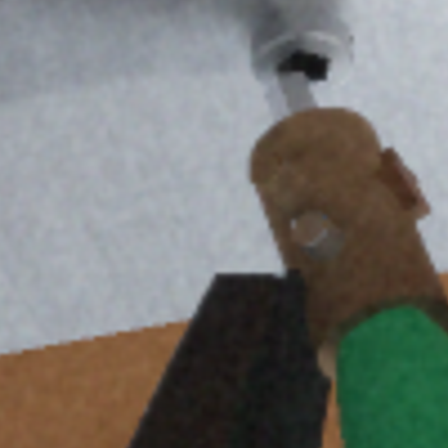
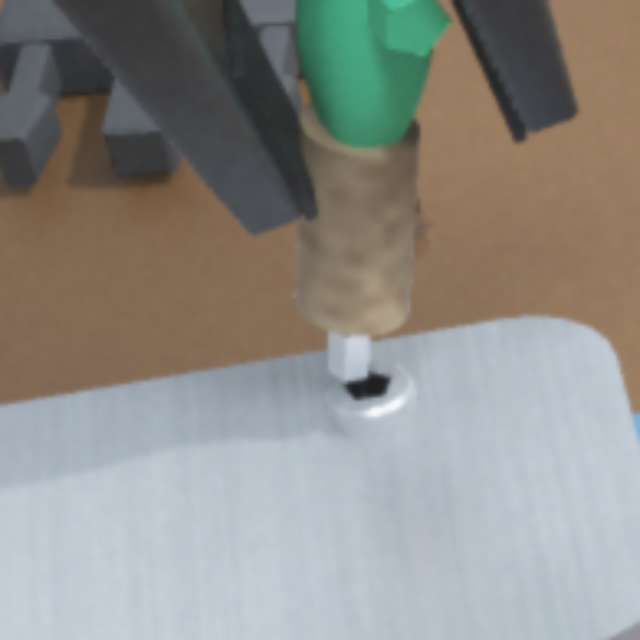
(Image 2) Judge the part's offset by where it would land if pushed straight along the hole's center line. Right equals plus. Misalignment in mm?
-1.4 mm

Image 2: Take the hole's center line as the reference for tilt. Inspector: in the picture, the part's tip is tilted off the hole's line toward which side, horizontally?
Left
